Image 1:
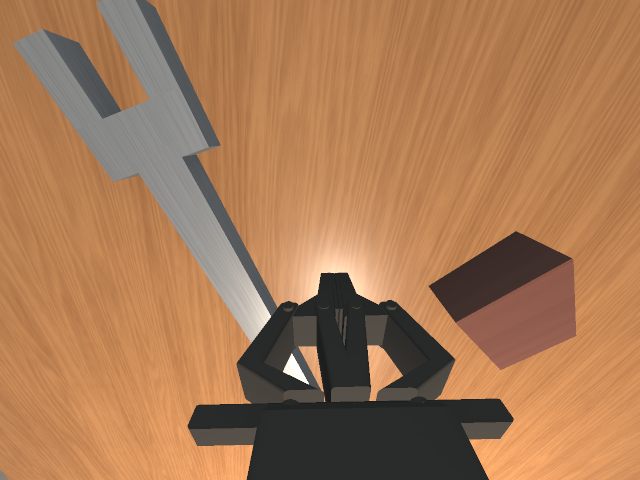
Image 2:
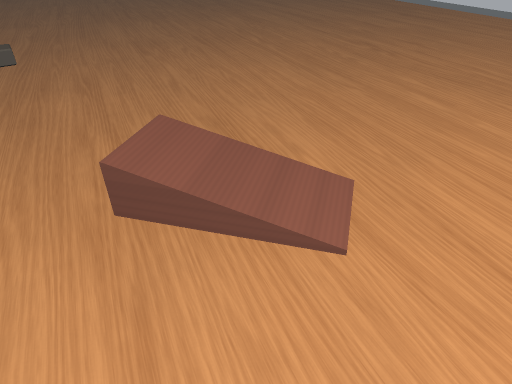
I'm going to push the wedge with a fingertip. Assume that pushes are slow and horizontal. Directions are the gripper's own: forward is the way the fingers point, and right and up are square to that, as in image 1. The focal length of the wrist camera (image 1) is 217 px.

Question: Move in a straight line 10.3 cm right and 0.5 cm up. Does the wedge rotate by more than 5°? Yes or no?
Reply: Yes

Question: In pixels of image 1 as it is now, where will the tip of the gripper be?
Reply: (517, 276)

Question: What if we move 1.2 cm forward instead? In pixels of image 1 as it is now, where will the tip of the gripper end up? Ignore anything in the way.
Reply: (332, 273)

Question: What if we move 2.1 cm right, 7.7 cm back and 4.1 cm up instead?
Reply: (505, 378)

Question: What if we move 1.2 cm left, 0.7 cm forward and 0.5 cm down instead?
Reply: (312, 286)
